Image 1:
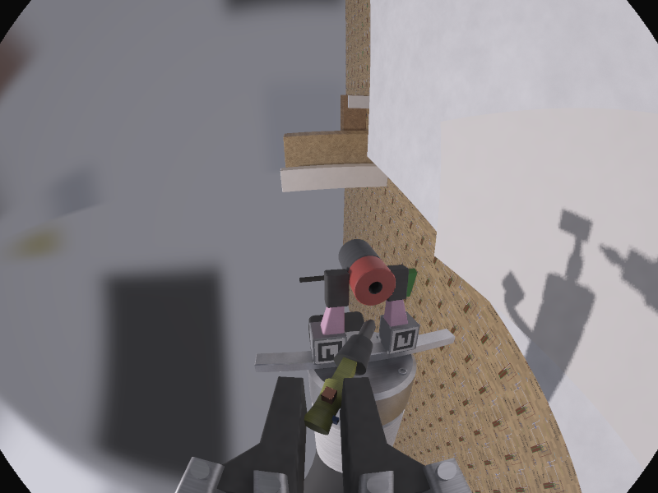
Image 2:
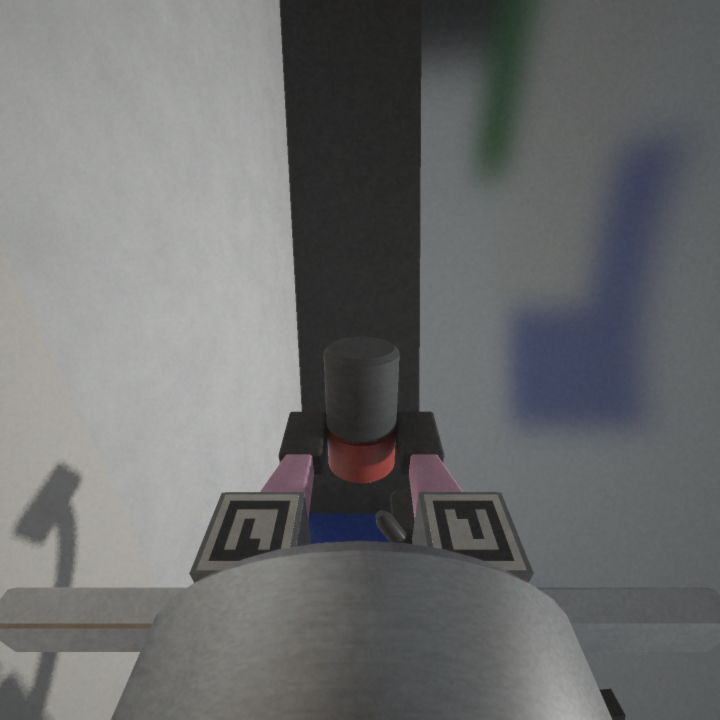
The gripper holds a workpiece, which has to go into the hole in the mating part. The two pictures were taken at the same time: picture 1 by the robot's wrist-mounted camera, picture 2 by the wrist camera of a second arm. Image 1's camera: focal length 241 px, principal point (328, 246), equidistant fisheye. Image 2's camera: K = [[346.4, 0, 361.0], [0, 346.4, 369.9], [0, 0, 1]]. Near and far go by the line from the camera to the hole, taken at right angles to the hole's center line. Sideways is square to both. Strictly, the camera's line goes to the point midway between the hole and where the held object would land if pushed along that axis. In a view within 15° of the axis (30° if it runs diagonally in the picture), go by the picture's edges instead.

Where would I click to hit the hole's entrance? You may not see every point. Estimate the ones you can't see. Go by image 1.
(375, 288)
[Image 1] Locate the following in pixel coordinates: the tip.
(371, 321)
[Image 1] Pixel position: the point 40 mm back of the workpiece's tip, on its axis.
(327, 405)
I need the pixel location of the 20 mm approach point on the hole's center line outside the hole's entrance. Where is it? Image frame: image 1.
(392, 315)
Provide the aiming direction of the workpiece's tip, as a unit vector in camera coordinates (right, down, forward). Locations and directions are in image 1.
[0.45, -0.47, 0.76]
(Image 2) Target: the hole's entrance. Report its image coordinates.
(361, 461)
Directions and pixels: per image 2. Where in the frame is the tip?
(379, 514)
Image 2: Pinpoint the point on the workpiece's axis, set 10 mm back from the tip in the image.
(398, 537)
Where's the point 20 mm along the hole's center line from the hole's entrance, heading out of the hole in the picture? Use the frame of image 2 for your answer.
(361, 510)
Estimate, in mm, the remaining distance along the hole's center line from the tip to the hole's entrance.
13 mm
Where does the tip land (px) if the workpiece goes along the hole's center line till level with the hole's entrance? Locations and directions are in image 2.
(380, 478)
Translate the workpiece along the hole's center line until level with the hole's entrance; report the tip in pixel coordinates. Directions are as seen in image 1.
(362, 303)
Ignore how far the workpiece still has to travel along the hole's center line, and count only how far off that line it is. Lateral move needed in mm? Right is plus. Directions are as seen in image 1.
8 mm
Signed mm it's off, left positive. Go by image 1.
8 mm
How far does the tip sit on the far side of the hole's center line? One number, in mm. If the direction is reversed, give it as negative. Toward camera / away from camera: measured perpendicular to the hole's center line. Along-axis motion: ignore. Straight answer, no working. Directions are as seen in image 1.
4
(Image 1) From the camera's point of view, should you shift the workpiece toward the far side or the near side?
The near side
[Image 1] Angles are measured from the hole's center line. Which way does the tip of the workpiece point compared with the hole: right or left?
Right
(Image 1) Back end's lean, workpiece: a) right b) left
b
